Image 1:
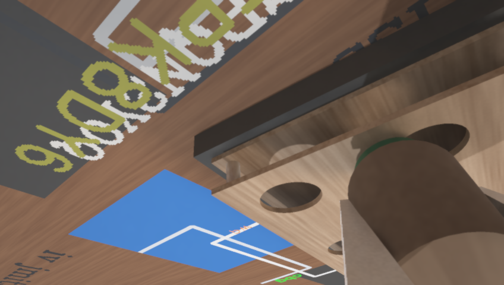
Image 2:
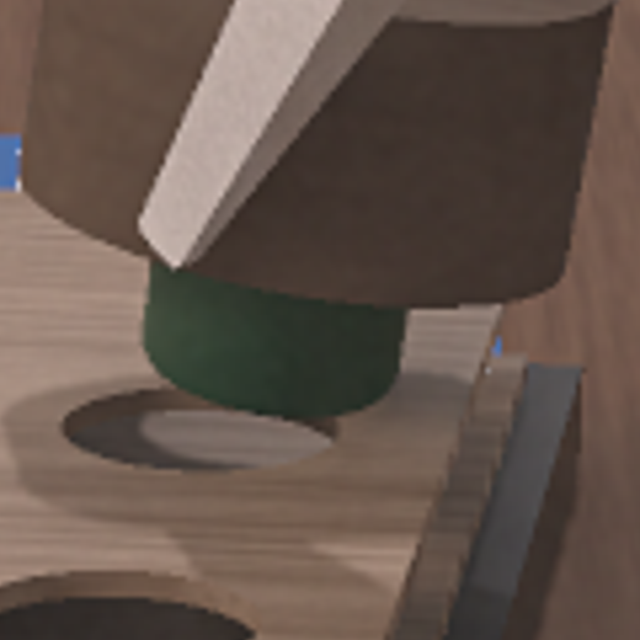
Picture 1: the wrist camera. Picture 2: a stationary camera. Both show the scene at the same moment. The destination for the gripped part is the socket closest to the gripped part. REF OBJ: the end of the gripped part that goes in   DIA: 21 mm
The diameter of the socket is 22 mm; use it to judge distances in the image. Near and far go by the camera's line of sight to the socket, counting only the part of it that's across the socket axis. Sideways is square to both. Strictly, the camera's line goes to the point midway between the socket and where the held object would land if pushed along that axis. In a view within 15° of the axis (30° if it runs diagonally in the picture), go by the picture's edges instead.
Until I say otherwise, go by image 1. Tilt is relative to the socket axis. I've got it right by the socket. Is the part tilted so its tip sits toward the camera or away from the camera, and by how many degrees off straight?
Tip away from the camera, 9°

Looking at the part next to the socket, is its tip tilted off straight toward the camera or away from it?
Its tip is tilted off away from the camera.

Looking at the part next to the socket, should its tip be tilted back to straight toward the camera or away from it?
Its tip should be tilted back toward the camera.

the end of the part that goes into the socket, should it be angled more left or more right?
right

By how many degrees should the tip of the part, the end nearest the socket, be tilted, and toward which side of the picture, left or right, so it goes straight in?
7° to the right

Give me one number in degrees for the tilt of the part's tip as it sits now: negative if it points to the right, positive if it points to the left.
+7°

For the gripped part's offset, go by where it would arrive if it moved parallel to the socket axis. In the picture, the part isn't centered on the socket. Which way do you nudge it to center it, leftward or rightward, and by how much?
Rightward, 11.8 mm
